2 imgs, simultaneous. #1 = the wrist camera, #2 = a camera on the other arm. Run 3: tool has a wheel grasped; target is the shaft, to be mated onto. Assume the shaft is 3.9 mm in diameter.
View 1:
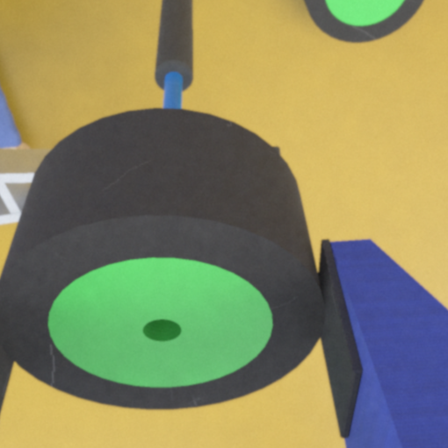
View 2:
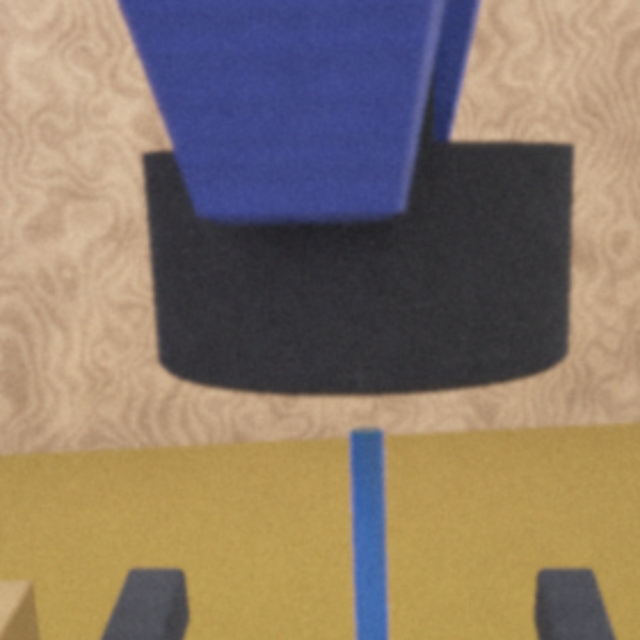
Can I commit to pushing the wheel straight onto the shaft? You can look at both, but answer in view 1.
Yes. It's lined up and straight, so guide it straight on.
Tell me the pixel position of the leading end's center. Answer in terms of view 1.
x=167, y=215
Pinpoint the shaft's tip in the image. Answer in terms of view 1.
x=169, y=182
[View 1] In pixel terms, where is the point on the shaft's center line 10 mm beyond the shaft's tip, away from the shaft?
x=167, y=224
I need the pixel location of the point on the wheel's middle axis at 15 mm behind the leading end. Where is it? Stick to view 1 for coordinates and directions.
x=164, y=289
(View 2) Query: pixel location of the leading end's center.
x=364, y=357
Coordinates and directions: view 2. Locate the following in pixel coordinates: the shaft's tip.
x=366, y=429
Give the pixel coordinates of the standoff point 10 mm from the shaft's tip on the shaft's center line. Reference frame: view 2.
x=364, y=339
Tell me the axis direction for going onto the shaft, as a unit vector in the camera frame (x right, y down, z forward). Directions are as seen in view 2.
[0.02, 0.97, 0.26]
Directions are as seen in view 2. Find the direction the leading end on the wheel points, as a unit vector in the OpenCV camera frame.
[0.02, 0.97, 0.26]
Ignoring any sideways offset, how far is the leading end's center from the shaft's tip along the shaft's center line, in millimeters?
8 mm
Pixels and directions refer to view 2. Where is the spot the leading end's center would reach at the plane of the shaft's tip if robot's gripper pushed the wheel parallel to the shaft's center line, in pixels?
x=366, y=429
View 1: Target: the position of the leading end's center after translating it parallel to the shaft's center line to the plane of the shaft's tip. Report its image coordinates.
x=169, y=182
